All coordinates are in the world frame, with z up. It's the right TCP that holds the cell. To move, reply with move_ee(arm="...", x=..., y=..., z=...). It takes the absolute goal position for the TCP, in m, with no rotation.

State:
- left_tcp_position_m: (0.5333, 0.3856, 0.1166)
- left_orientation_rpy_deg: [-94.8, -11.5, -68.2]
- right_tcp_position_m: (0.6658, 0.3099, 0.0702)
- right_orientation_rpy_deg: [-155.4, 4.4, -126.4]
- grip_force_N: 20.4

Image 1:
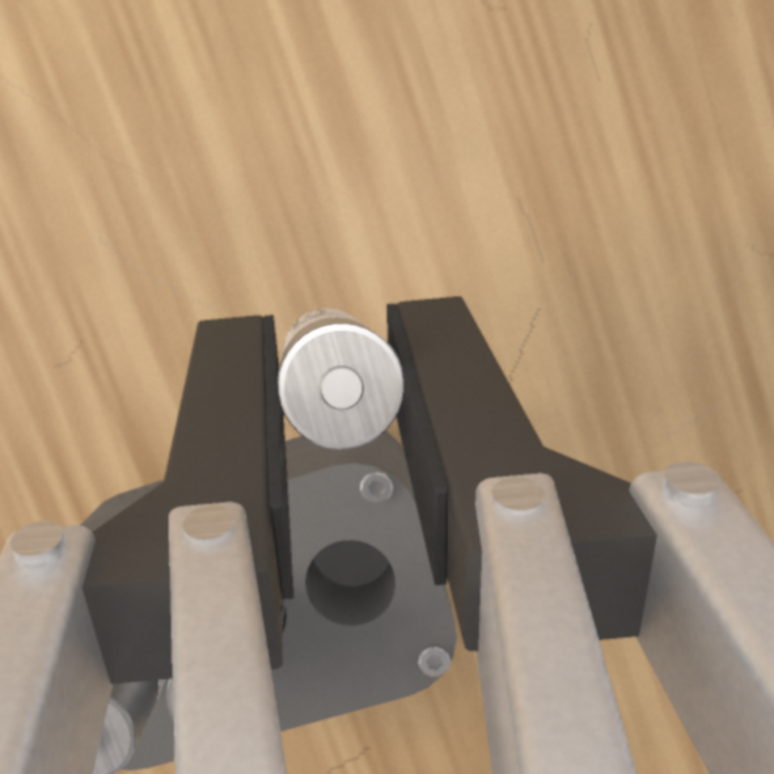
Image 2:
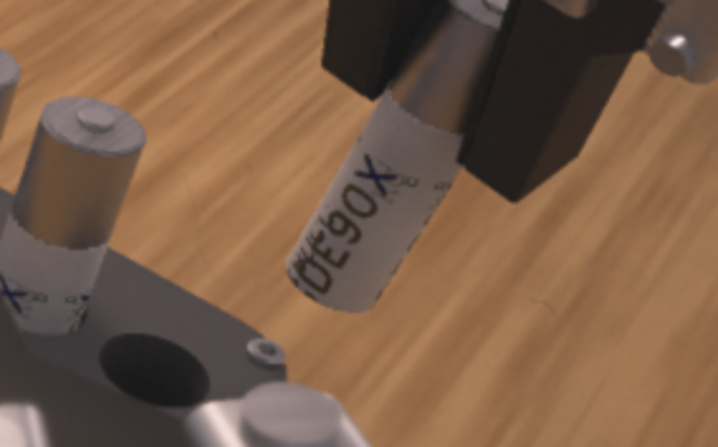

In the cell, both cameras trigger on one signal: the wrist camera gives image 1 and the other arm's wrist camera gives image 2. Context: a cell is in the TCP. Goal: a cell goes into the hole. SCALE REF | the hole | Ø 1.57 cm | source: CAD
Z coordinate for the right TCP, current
0.0702

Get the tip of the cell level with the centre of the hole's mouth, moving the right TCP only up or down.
move_ee(arm="right", x=0.6658, y=0.3099, z=0.0695)

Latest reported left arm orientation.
[-94.8, -11.5, -68.2]
